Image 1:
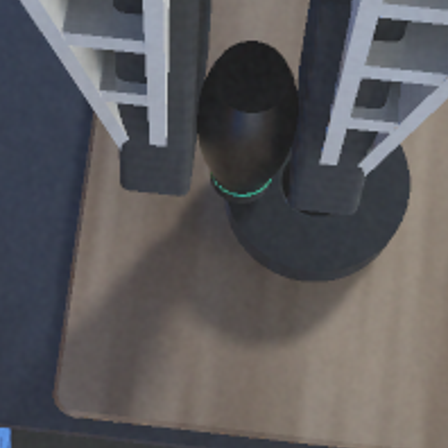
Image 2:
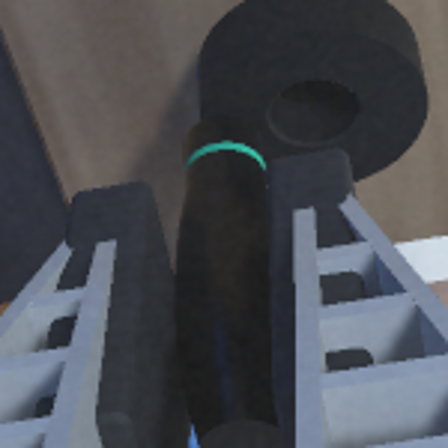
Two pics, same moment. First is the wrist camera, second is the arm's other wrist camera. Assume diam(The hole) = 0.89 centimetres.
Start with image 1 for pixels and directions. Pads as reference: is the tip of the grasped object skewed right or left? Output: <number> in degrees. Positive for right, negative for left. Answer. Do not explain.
0
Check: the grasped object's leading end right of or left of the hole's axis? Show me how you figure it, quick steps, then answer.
Tip at (241, 173), hole at (317, 180)
Gap along the axis ≈ 1.1 mm
Pushed straight in, it lands at (240, 175)
Its miss has a component of 76.2 px left
Scale that way ≈ 8.1 px/mm
Offset = 76.2 / 8.1 = 9.4 mm
Final answer: Left
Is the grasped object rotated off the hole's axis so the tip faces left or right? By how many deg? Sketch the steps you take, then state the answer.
Tip at (241, 173)
30 mm back along its center line: (249, 93)
If it were straight, that would be at (249, 93)
The difference has a component of 0.0 px right
At about 10.05 px/mm, that's 0.0 / 10.05 = 0.0 mm
Its back end leans asin(0.0 / 30) = 0° that way
Final answer: 0°
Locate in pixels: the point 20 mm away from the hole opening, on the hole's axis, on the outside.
(334, 133)
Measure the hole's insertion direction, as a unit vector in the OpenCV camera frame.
[-0.01, 0.24, 0.97]
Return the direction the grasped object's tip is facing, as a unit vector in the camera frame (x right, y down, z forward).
[-0.01, 0.24, 0.97]
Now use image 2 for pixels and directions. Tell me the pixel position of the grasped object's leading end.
(222, 140)
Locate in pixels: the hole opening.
(314, 114)
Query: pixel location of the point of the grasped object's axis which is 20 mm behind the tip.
(233, 301)
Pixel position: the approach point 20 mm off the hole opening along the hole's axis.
(334, 272)
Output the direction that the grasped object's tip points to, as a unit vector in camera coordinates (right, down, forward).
[-0.06, -0.67, 0.74]
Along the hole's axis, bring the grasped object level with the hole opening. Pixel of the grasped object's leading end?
(221, 132)
